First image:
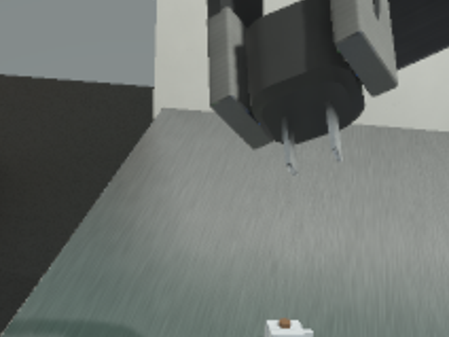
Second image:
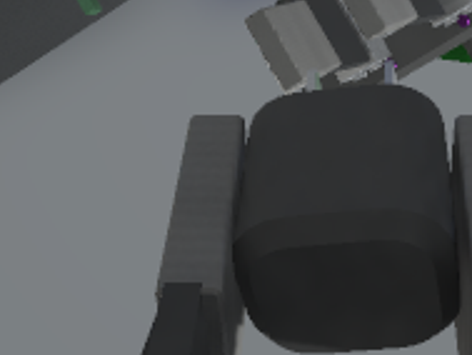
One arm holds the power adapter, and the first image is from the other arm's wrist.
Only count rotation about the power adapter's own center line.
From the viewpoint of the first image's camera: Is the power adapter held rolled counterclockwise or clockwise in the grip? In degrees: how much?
clockwise, 9°
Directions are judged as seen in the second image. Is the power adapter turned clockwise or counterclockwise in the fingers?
counterclockwise
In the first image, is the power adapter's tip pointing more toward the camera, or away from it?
toward
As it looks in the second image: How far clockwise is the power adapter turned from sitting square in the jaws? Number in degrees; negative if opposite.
-9
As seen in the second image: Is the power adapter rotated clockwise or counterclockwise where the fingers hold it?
counterclockwise
